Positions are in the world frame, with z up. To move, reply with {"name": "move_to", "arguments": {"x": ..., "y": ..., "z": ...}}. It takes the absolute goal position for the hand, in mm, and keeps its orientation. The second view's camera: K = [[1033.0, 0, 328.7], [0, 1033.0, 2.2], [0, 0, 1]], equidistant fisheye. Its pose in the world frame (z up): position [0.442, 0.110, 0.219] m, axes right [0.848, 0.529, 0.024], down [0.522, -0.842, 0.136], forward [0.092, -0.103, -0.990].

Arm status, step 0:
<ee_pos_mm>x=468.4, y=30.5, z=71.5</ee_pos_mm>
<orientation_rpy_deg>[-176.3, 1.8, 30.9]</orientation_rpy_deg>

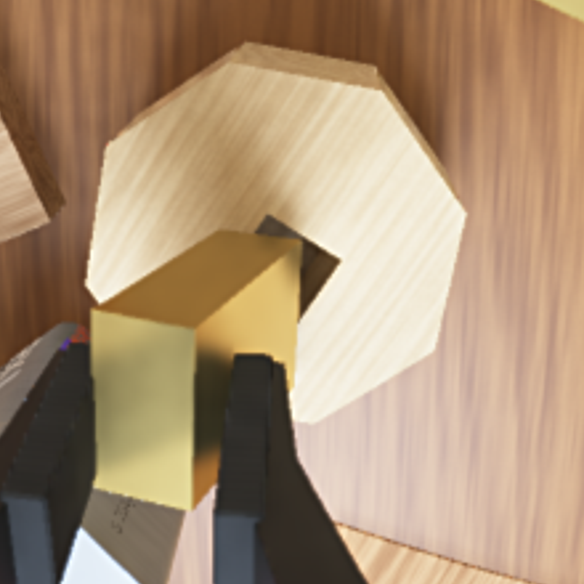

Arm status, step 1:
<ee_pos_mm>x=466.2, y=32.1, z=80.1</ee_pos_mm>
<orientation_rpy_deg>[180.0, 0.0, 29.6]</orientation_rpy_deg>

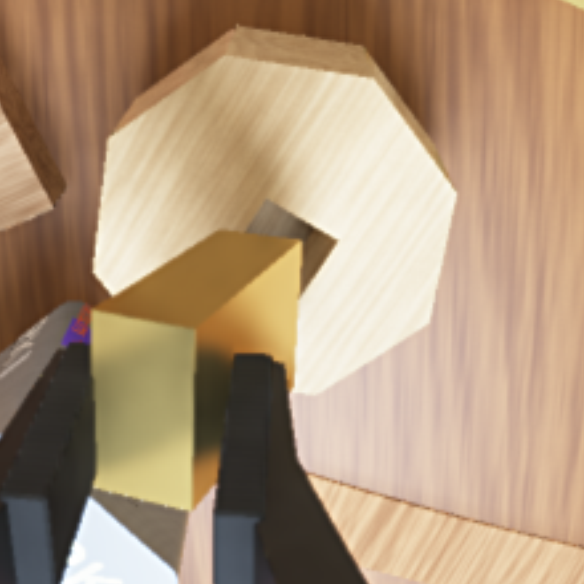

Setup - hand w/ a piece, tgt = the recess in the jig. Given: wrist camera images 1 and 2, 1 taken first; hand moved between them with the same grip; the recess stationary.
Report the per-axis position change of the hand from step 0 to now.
x=-2.2, y=1.6, z=8.6

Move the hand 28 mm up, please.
{"name": "move_to", "arguments": {"x": 466.2, "y": 32.1, "z": 108.1}}

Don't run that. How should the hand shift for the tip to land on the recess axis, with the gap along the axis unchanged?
{"name": "move_to", "arguments": {"x": 466.3, "y": 33.3, "z": 80.1}}

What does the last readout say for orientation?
[180.0, 0.0, 29.6]
